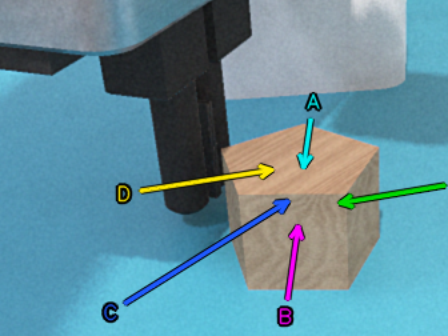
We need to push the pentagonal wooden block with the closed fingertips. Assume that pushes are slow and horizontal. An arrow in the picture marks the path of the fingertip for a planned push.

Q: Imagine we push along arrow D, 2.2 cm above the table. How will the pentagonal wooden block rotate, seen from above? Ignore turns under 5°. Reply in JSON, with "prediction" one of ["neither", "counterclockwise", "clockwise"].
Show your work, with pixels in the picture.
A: The push goes from [141, 190] to [271, 170].
In the picture, it goes mostly right.
The center of mass is at [300, 207]. Projected to the push's height, it's at [299, 185].
The push's line passes above the center of mass.
Pushing right, above the center of mass, turns it clockwise.
Answer: {"prediction": "clockwise"}
